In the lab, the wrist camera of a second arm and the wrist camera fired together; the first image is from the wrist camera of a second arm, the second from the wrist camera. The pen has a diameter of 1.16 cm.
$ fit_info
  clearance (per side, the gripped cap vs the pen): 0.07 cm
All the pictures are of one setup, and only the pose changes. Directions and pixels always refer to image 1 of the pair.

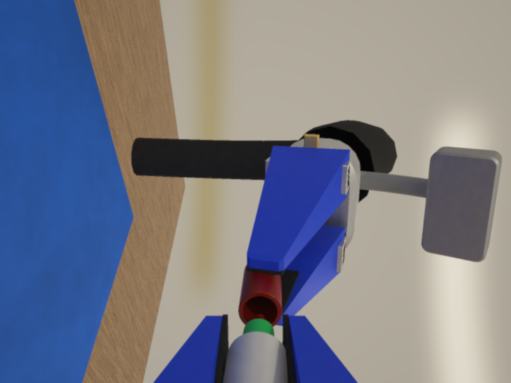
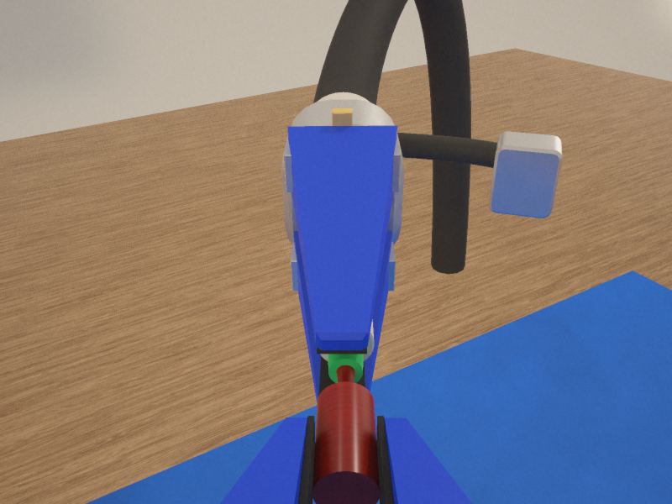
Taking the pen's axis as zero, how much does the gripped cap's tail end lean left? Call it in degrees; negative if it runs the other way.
0

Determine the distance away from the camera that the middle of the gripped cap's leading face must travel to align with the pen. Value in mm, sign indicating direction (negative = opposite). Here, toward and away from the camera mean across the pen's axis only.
0.0
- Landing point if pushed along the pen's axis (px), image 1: (259, 318)
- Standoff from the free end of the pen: 4.2 mm

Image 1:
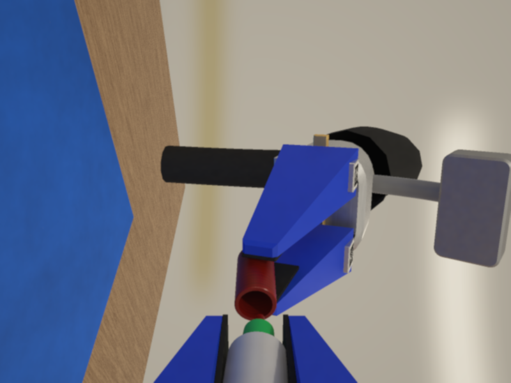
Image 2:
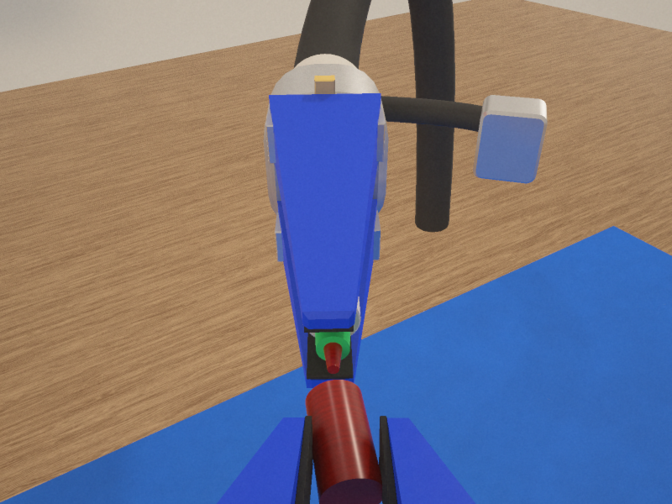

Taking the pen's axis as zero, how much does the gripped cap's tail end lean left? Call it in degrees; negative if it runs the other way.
3

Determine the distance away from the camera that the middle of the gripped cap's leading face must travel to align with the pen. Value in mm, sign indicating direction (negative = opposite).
-0.2
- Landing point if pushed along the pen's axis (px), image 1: (254, 318)
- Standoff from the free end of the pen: 9.3 mm

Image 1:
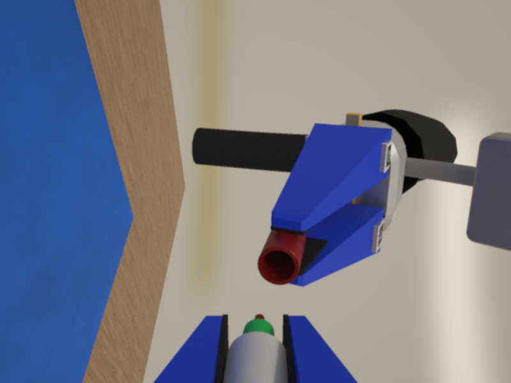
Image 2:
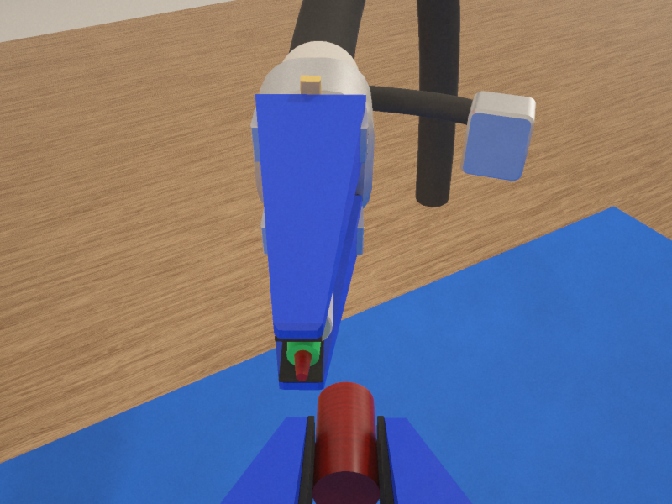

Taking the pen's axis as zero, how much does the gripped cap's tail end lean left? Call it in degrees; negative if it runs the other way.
-9

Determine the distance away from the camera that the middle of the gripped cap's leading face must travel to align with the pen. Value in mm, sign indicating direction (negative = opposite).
13.6
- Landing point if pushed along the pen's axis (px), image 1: (278, 284)
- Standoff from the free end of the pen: 14.5 mm

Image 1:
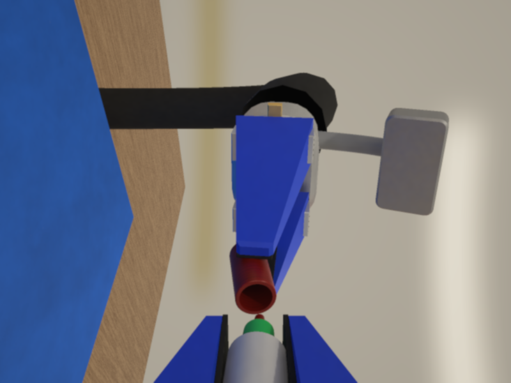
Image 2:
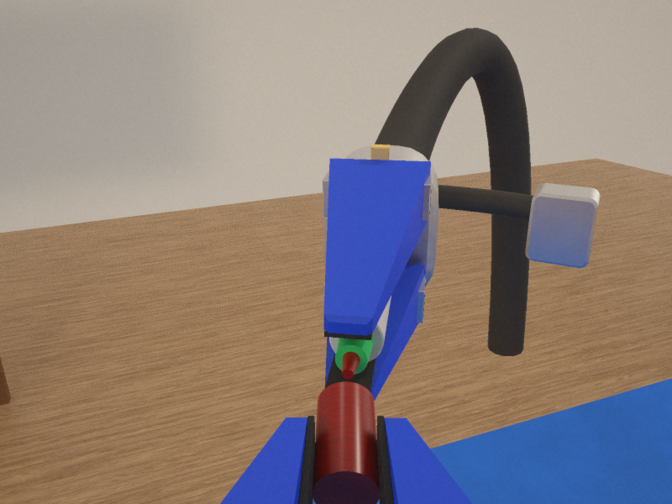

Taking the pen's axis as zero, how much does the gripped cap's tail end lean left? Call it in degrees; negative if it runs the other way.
10

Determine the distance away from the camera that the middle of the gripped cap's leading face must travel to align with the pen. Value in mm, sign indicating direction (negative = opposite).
1.0
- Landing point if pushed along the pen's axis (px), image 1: (254, 315)
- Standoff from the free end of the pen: 12.1 mm
